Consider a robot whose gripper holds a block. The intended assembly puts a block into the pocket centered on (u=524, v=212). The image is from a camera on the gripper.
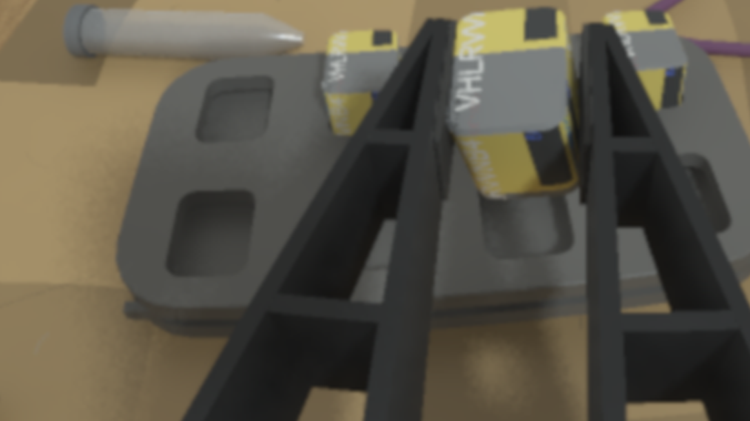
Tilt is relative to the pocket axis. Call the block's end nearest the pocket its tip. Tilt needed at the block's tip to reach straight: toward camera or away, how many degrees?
Toward, 12.5°
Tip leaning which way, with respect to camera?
Away from the camera.
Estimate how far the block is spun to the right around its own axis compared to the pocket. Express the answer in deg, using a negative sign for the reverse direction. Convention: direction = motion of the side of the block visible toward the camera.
-9.1
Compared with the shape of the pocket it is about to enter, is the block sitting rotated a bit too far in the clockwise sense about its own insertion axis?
Yes
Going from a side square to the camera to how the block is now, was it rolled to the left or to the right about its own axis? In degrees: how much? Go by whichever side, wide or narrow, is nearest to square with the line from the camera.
15.8° left
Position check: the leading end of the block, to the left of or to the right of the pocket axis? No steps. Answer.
Right
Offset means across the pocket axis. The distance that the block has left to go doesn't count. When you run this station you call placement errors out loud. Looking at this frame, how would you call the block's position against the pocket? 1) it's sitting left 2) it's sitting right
2
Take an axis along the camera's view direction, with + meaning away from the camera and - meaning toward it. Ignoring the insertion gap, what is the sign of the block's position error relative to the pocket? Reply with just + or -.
-
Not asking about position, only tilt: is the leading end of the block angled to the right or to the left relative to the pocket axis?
Right
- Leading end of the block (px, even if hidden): (530, 139)
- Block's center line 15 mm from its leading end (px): (516, 94)
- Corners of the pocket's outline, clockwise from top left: (476, 174), (559, 166), (578, 252), (486, 261)
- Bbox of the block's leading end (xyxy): [480, 83, 579, 198]
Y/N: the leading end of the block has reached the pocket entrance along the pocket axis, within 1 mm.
No
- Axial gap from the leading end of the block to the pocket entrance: 41.2 mm
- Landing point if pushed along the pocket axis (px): (530, 265)
